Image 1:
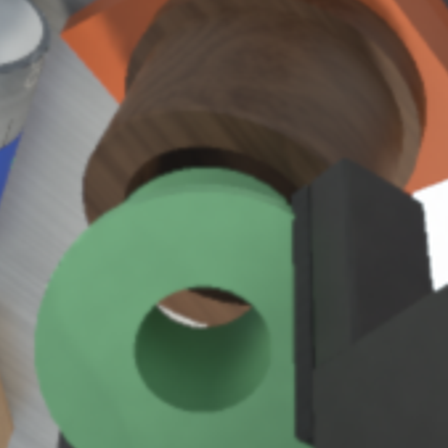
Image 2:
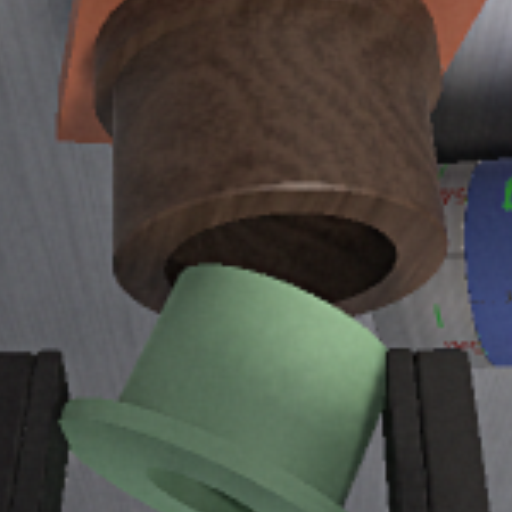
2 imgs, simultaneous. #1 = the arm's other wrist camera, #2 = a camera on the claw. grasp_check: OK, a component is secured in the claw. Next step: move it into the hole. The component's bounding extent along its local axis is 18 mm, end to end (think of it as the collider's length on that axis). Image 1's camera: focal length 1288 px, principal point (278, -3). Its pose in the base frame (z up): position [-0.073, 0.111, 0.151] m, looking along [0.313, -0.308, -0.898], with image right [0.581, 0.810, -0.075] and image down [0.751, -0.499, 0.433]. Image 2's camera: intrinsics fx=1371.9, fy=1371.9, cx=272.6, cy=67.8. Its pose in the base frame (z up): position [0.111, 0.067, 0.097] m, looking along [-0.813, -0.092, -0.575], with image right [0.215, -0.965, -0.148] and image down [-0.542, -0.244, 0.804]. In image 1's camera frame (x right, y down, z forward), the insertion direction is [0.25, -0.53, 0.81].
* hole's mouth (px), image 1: (223, 229)
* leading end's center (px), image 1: (205, 270)
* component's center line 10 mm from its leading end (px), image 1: (204, 311)
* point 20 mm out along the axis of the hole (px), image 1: (165, 365)
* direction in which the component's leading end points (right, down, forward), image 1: [-0.04, -0.20, 0.98]
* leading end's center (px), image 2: (285, 328)
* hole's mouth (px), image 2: (281, 266)
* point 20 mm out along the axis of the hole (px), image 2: (295, 464)
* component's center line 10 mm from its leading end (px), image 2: (244, 421)
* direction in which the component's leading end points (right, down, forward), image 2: [0.40, -0.79, 0.47]
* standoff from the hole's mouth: 6.6 mm
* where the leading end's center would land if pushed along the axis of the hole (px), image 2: (281, 266)
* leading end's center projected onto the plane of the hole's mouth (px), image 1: (223, 229)
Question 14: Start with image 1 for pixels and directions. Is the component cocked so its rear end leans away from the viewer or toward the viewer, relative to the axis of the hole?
toward
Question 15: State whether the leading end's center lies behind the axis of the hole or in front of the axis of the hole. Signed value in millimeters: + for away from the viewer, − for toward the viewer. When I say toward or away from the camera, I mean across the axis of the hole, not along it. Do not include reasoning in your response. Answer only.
0.0
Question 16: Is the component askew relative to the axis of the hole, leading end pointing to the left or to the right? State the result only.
left
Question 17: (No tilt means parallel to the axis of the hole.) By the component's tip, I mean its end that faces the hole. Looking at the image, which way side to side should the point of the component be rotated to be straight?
Right
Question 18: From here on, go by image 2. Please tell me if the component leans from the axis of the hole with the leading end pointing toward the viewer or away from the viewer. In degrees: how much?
1 deg toward
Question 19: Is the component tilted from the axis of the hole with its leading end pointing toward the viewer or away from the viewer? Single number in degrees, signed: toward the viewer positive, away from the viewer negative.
1
